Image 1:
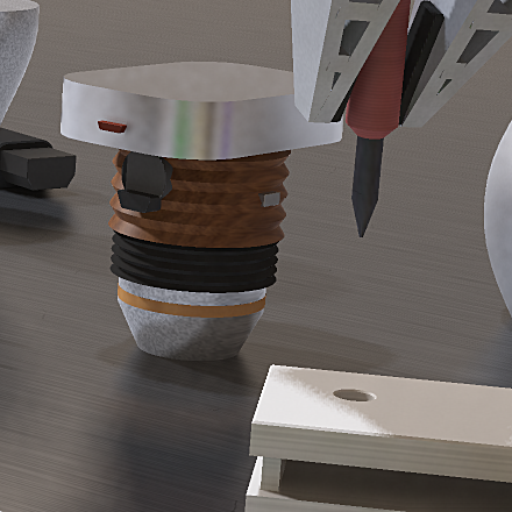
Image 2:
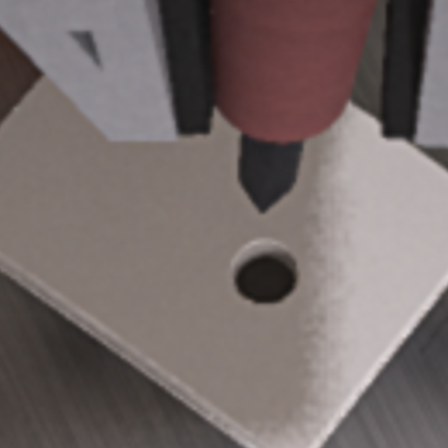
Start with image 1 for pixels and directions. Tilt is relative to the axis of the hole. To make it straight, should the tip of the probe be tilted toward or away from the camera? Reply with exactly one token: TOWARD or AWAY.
TOWARD
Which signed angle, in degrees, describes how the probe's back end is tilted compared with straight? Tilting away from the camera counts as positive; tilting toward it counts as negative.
-6.8°
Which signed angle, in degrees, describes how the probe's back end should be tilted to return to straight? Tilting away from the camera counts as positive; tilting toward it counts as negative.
+6.8°
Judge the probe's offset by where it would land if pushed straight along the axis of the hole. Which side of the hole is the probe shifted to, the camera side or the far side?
The far side, 1.8 mm.
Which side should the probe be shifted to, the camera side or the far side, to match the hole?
The camera side, 1.8 mm.
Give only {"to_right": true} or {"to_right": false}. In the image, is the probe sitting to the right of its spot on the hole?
{"to_right": false}
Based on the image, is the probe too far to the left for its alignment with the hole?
Yes
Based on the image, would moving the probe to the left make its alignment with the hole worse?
Yes
